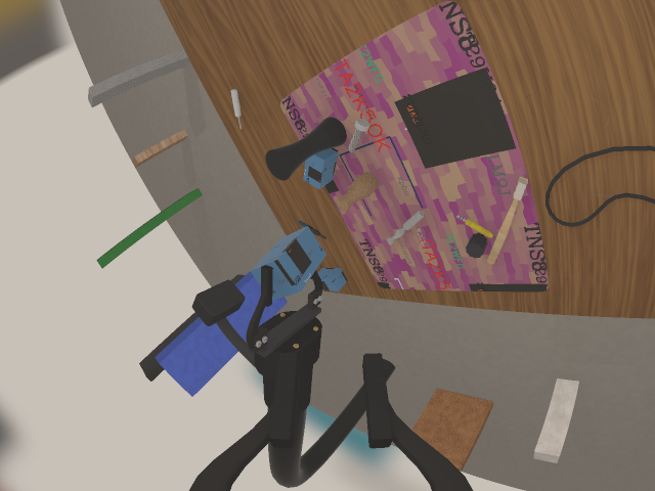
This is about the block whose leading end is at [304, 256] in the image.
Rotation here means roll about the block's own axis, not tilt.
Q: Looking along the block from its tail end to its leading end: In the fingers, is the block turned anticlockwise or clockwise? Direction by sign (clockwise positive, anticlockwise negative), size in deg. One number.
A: 16
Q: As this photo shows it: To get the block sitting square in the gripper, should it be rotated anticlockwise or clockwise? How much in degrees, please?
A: clockwise, 16 deg
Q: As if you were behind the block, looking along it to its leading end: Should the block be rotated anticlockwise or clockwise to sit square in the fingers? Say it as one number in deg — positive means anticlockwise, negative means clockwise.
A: 16
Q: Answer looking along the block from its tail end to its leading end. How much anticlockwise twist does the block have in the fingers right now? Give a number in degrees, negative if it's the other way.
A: -16
